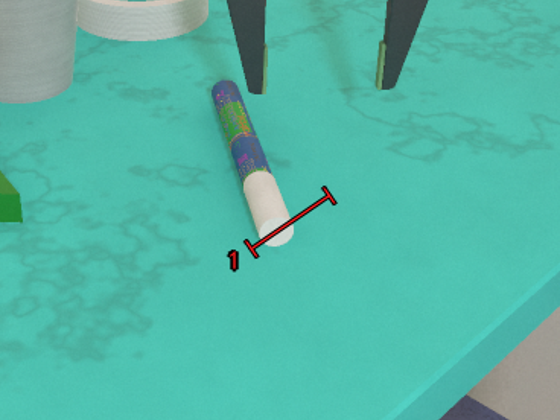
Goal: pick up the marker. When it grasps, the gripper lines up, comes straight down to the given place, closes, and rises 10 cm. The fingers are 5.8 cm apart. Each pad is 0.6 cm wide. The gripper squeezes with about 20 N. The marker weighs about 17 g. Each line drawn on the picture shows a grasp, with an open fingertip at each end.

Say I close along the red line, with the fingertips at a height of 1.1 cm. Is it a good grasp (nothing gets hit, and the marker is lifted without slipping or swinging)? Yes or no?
No
